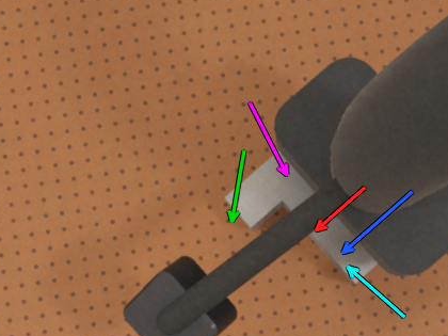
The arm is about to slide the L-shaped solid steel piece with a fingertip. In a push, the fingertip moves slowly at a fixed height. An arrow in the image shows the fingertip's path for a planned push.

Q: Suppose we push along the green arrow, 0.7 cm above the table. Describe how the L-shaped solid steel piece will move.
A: It slides, and turns counterclockwise by about 25° (seen from above).
